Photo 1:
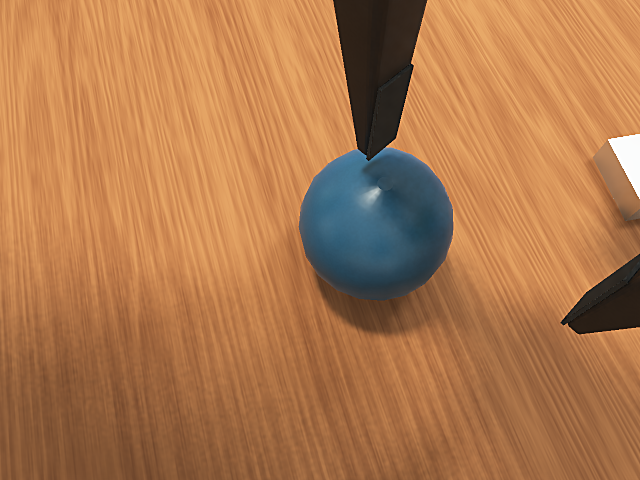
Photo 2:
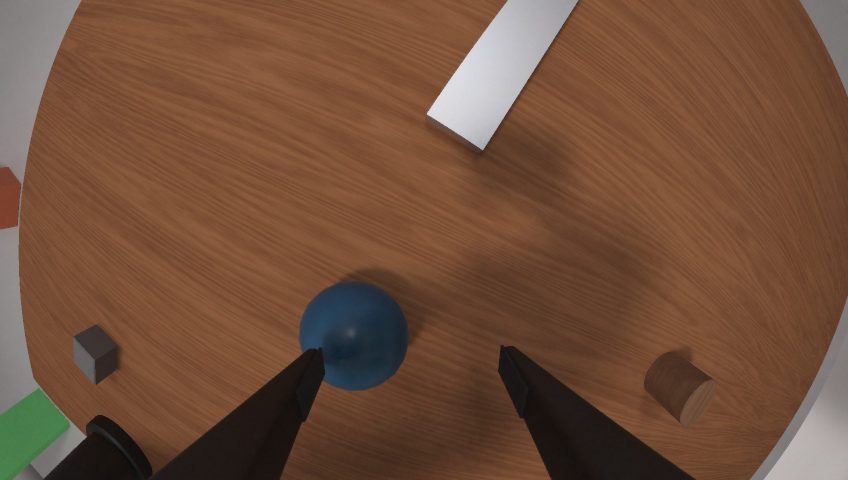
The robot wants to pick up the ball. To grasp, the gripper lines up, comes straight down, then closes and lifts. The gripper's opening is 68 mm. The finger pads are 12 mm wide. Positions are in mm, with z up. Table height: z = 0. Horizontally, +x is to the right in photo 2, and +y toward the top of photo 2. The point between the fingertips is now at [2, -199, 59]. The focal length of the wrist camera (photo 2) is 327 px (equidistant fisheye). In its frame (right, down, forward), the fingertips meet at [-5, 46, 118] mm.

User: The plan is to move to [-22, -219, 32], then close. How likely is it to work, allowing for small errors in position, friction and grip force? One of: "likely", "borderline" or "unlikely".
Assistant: borderline

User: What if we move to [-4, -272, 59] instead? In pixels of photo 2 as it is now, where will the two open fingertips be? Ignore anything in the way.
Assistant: [335, 479] and [472, 479]

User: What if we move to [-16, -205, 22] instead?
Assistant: [308, 333] and [443, 334]

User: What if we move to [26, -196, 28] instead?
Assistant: [389, 323] and [531, 318]

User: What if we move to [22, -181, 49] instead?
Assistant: [376, 311] and [544, 305]

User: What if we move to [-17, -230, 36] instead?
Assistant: [305, 388] and [443, 391]

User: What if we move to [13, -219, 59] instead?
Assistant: [356, 403] and [519, 397]
